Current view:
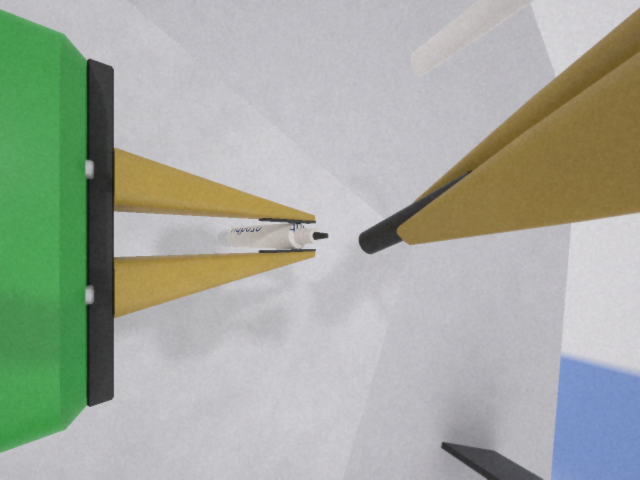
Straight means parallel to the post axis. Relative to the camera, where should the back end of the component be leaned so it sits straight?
Away from the camera

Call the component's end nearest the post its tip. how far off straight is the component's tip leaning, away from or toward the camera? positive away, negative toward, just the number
+22°

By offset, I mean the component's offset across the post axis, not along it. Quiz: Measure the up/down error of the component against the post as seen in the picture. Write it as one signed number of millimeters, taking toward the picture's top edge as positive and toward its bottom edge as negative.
-3.5 mm

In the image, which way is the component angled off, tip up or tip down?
Tip down

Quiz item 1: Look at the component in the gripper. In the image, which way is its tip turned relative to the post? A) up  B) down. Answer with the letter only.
B

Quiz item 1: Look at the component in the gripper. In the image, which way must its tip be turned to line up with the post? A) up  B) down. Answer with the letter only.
A

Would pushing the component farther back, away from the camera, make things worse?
Yes

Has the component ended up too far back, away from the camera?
Yes
